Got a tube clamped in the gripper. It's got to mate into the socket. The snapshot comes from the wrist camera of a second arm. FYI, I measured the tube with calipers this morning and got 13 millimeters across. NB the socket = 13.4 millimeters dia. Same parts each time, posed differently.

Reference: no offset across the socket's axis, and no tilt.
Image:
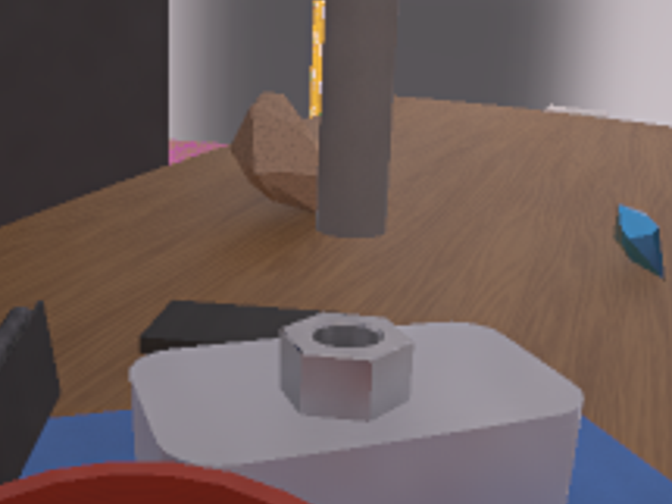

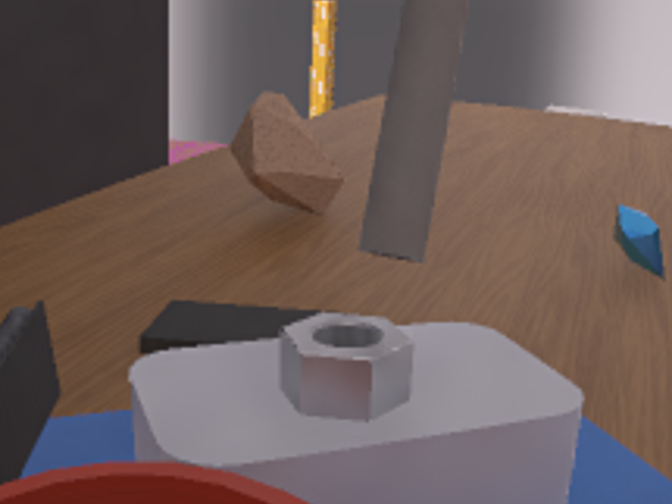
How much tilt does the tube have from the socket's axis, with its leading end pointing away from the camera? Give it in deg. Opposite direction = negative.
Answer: -19
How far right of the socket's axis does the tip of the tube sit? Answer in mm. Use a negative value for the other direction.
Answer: +8
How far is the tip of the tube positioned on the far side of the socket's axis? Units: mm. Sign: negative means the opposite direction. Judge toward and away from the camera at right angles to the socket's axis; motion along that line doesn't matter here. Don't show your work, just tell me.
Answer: +6
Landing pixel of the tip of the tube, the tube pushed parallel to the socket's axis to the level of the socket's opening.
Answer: (386, 324)
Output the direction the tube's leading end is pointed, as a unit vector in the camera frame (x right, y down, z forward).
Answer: [-0.18, 0.98, 0.03]

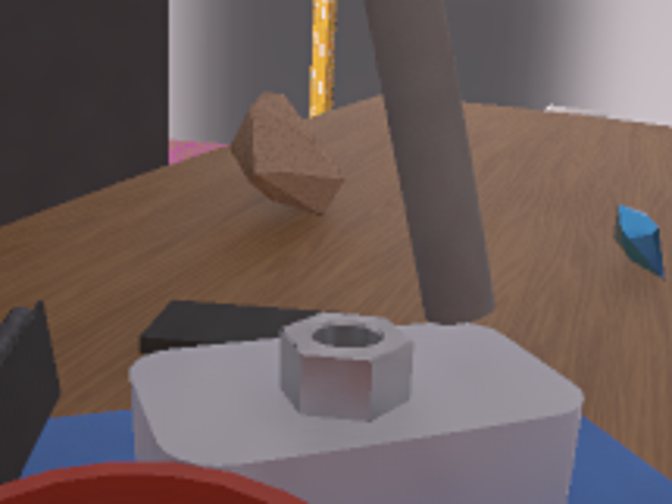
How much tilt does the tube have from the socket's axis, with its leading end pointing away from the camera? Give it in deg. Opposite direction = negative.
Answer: +3
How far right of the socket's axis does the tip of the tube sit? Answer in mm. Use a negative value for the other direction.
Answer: +21
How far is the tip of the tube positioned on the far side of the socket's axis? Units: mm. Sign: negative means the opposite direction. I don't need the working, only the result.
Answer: -8
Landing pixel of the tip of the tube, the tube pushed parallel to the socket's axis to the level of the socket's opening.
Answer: (455, 355)
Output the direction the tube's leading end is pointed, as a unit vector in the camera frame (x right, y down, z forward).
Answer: [0.19, 0.91, 0.37]

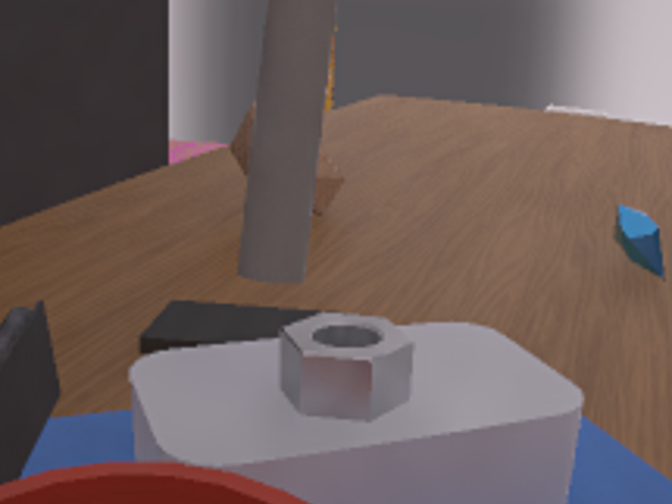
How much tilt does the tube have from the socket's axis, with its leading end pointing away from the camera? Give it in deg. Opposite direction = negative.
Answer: -7
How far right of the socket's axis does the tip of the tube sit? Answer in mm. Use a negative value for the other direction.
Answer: -15
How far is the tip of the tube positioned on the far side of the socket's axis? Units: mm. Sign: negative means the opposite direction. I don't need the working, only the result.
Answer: +4
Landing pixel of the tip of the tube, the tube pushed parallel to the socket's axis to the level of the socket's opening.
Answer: (270, 324)
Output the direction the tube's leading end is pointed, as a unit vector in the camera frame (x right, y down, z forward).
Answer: [-0.12, 0.97, 0.23]

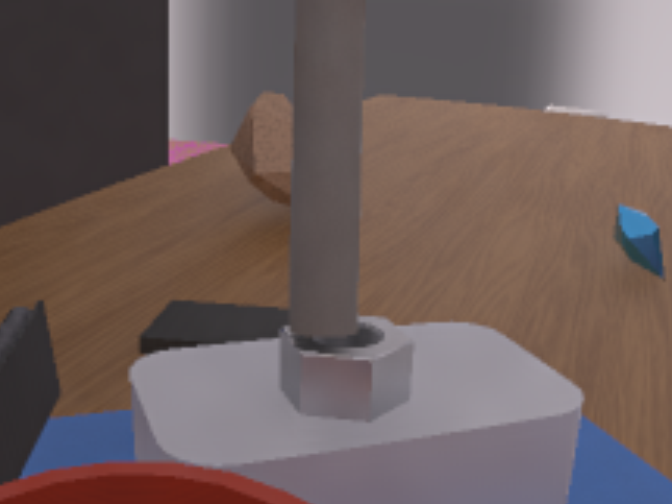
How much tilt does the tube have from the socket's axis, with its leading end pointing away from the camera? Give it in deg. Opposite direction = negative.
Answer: -13
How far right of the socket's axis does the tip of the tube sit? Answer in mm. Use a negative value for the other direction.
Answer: -5
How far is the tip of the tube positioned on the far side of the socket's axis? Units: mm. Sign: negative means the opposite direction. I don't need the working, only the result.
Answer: -3
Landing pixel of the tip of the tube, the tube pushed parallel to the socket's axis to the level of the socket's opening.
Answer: (322, 339)
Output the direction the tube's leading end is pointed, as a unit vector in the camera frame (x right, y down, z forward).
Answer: [-0.02, 0.99, 0.14]

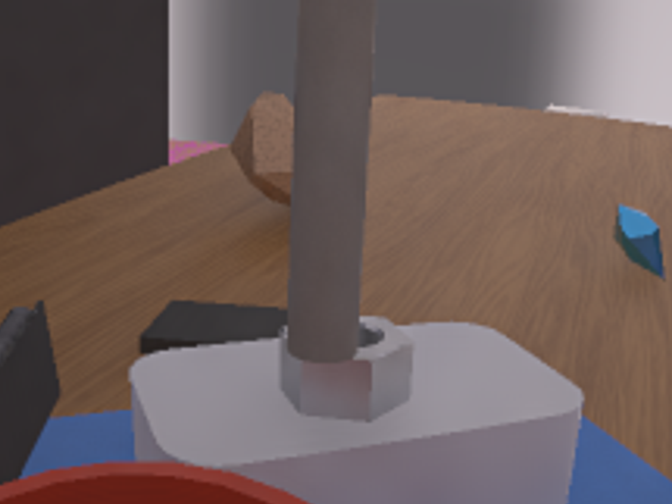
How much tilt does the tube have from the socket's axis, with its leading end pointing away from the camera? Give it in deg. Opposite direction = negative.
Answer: +1
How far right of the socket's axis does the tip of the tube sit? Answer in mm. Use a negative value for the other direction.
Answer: -4
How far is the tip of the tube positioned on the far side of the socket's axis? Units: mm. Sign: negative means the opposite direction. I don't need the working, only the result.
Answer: -9
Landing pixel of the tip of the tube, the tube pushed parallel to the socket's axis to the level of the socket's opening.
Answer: (322, 350)
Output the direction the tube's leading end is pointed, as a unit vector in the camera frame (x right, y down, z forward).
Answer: [-0.05, 0.93, 0.37]

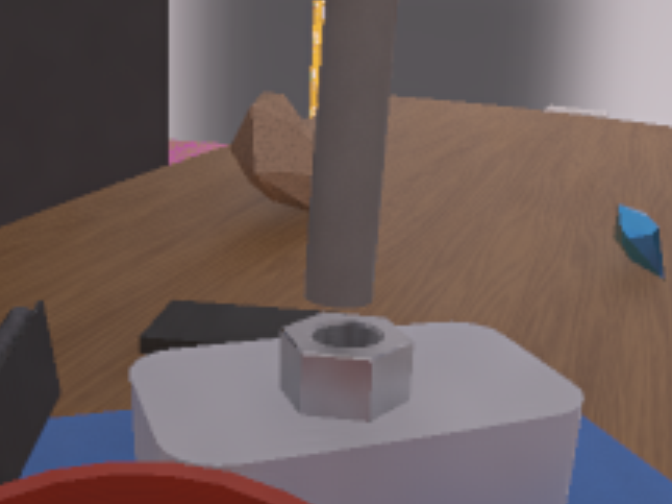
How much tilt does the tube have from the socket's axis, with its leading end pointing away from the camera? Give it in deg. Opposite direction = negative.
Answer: -2
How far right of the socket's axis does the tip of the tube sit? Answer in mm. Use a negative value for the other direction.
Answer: -2
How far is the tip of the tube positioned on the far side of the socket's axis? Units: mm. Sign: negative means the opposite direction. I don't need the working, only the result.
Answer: -1
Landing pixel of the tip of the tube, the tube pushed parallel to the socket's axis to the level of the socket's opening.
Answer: (336, 335)
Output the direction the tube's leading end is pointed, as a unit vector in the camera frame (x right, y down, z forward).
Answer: [-0.08, 0.95, 0.31]

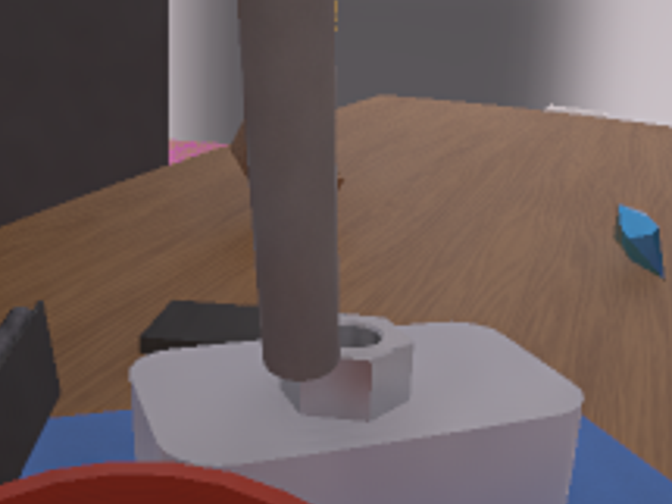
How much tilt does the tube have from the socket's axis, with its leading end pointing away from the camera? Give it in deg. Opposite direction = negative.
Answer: +16
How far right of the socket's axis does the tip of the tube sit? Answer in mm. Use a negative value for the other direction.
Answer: -8
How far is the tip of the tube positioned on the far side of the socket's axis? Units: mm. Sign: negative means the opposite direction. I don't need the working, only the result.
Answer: -23
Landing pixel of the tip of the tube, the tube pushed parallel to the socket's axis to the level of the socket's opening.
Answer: (300, 379)
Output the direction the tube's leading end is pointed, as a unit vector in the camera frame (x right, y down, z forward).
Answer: [0.00, 0.80, 0.60]
